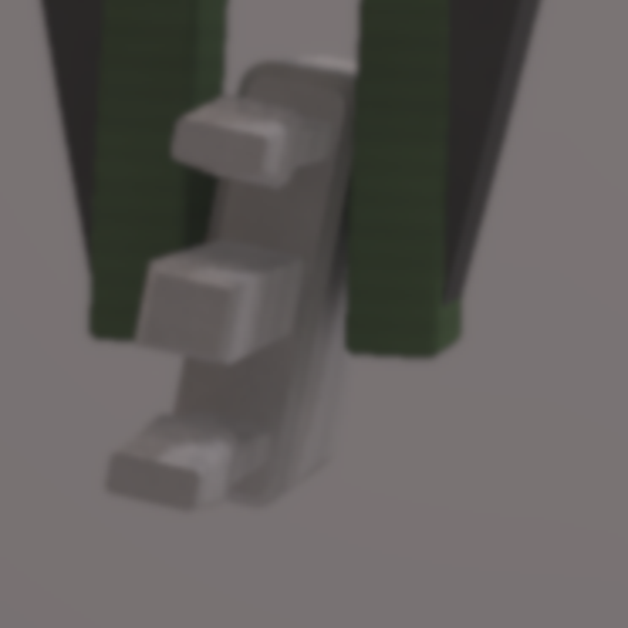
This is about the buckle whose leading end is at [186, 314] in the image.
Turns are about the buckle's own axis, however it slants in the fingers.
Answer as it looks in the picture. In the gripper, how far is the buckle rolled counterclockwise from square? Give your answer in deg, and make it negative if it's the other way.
-9
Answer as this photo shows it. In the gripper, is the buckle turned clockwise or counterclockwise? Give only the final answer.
clockwise
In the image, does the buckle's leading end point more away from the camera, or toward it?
toward
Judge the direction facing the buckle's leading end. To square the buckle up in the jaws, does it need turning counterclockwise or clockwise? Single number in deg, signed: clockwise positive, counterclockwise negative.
-9
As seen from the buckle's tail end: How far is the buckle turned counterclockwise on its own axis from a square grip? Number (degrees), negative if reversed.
9
